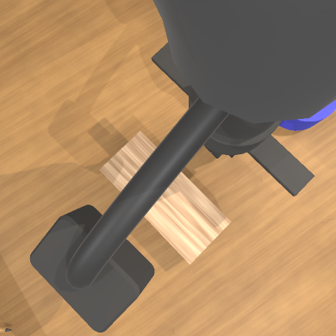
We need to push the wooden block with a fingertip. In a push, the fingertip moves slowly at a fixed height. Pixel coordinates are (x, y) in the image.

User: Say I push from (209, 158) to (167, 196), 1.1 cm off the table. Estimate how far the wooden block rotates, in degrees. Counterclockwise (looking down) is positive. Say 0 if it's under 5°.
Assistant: 0
